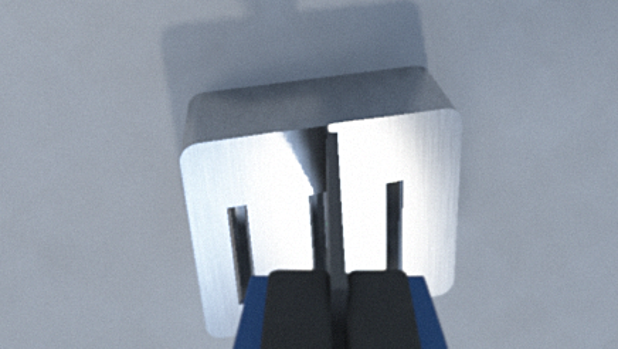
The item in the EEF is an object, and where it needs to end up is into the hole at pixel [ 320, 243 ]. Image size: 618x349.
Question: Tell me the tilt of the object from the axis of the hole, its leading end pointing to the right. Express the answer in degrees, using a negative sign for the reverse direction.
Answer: +9.2

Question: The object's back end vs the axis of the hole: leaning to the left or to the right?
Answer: left

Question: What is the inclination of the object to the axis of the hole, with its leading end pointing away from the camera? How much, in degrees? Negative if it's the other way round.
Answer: +2.1

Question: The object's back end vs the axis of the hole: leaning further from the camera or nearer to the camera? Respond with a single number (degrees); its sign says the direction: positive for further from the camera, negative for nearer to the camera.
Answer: -2.1

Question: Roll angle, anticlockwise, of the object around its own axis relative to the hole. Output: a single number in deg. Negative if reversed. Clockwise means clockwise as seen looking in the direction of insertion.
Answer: -2.6

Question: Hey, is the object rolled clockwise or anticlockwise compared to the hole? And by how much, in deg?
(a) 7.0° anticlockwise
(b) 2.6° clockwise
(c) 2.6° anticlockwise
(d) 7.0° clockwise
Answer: b

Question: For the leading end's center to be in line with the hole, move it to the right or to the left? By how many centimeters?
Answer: left, 0.50 cm

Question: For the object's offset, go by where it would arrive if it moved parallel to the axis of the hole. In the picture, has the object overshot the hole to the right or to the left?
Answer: It has overshot to the right.

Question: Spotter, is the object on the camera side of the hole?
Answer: Yes

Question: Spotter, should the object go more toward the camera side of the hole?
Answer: No
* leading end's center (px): [332, 184]
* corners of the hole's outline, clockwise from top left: [310, 197], [324, 194], [328, 285], [316, 288]
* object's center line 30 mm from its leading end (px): [337, 342]
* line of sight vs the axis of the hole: 47.5°
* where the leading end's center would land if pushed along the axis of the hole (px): [328, 170]
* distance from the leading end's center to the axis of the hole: 1.82 cm
